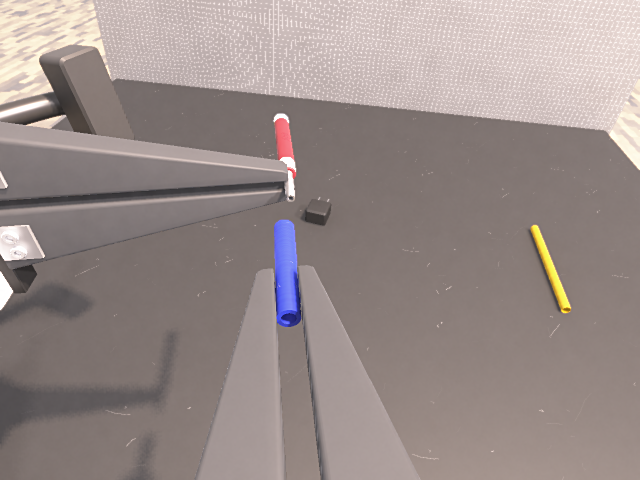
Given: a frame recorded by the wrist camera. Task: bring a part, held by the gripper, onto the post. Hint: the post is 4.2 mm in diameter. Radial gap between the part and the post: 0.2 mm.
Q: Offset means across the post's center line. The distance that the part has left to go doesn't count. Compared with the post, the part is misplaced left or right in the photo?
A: Left
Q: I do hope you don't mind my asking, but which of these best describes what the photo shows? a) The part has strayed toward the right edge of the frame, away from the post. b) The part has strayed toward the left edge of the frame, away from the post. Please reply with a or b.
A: b
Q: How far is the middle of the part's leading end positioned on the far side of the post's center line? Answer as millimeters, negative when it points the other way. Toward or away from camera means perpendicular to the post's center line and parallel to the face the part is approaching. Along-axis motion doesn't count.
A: 1
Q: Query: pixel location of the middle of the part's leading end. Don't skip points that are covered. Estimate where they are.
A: (284, 227)
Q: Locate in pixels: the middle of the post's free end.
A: (290, 198)
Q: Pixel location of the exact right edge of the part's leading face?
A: (293, 226)
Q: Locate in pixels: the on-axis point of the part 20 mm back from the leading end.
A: (285, 264)
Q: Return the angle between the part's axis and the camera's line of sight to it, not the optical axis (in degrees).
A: 37
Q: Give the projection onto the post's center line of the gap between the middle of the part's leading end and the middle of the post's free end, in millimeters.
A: 17
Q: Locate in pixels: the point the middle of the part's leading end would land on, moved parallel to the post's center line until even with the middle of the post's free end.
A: (281, 200)
